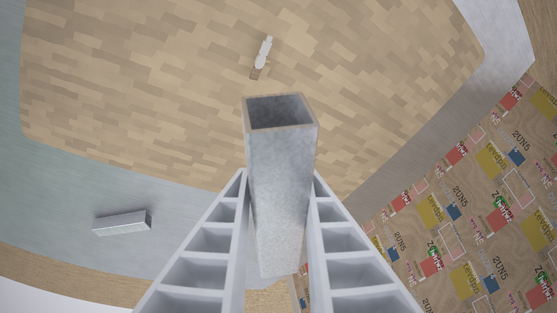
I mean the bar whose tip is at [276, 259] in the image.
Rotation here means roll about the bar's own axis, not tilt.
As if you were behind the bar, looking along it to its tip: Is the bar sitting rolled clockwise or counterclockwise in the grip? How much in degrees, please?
Counterclockwise, 10.7°
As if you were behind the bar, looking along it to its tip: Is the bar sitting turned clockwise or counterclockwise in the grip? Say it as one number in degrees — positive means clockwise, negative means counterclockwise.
-10.7
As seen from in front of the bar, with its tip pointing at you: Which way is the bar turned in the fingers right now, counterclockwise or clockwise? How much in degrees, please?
Clockwise, 10.7°
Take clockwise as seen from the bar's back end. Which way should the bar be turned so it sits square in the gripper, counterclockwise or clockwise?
Clockwise
